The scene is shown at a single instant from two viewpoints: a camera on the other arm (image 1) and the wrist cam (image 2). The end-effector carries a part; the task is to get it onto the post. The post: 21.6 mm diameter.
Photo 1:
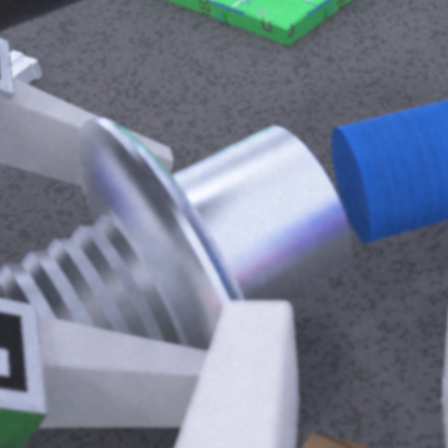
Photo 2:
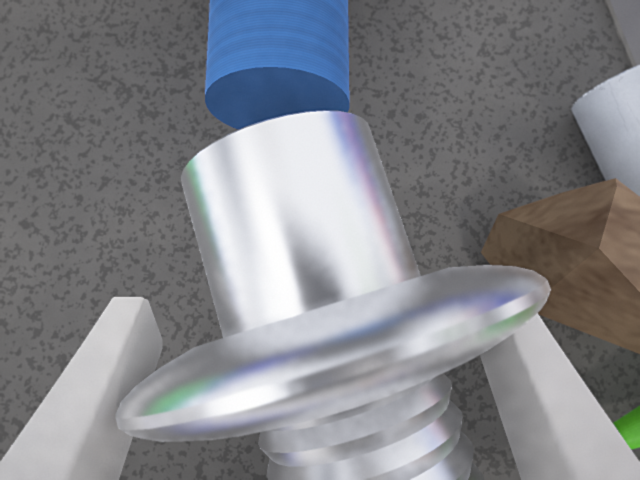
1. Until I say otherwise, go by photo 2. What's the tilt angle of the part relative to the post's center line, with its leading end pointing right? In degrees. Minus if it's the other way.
-17.3

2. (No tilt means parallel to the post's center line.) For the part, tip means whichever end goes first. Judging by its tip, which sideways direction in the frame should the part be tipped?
Right

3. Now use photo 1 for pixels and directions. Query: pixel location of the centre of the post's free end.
x=349, y=185

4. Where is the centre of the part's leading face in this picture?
x=306, y=197

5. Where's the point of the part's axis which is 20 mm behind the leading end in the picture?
x=208, y=250

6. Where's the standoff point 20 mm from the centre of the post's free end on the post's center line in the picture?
x=242, y=214

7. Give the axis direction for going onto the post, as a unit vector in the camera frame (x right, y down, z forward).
[0.94, -0.25, 0.23]

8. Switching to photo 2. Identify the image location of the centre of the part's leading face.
x=277, y=159

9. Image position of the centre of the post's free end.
x=278, y=107

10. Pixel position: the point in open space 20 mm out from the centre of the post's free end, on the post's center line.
x=275, y=236

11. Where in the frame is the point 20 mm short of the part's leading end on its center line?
x=317, y=288

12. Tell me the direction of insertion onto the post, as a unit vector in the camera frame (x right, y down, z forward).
[0.00, -0.98, 0.18]

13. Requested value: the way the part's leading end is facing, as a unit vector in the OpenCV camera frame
[-0.30, -0.94, 0.15]

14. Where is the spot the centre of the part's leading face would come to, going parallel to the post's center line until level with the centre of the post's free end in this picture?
x=278, y=107

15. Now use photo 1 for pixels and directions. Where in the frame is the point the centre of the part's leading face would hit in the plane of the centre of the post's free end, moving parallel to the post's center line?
x=350, y=186

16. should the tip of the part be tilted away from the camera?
no

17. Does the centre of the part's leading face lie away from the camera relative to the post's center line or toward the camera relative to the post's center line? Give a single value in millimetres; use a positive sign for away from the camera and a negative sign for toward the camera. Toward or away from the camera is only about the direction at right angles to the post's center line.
0
